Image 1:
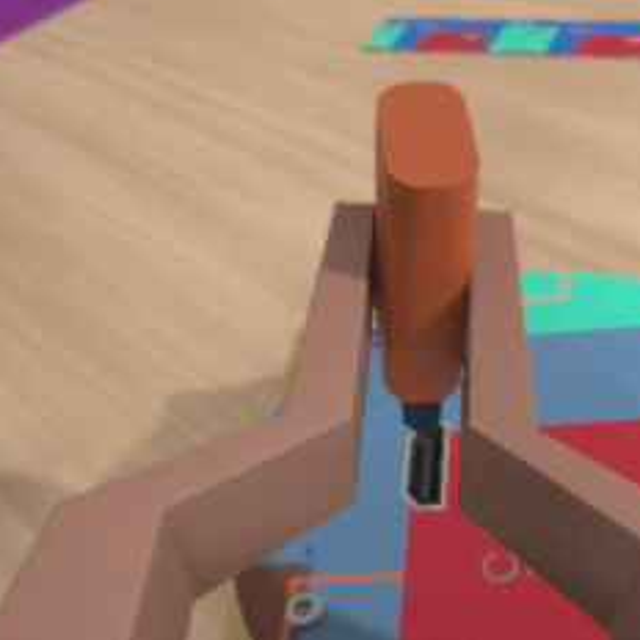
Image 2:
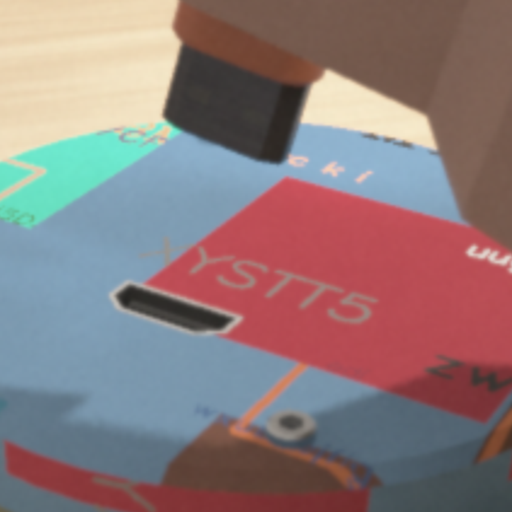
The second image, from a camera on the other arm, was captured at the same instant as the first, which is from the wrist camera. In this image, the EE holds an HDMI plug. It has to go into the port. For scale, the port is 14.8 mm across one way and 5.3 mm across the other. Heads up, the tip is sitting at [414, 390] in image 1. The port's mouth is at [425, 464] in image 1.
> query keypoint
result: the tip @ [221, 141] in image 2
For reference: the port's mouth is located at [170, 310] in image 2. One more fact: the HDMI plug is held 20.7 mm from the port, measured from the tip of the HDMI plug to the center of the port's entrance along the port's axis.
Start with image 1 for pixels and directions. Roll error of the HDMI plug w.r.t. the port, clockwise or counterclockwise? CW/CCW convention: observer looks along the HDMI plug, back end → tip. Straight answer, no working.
counterclockwise

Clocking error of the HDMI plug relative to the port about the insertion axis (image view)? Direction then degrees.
CCW 11 deg

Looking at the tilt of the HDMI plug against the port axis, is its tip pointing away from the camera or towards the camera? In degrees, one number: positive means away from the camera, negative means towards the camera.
+13

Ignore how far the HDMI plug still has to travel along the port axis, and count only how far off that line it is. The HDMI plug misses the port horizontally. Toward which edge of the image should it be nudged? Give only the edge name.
left

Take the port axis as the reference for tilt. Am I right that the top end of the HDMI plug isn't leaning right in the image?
No

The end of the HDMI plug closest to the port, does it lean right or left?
It leans left.

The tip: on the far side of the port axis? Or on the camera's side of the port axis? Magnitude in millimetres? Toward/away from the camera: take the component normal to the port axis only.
5.2 mm to the camera's side

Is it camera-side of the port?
Yes.

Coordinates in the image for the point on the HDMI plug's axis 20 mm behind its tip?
[419, 296]

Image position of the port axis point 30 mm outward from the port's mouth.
[385, 315]

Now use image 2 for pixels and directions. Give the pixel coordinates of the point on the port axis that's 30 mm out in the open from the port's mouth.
[171, 51]

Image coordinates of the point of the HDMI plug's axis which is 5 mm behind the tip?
[235, 95]

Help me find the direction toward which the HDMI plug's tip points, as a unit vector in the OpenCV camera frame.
[-0.28, 0.79, 0.55]

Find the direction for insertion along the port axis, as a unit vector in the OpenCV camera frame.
[-0.02, 0.76, 0.65]

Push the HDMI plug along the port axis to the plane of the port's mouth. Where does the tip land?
[216, 312]

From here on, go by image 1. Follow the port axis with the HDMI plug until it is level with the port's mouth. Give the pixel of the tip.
[441, 489]
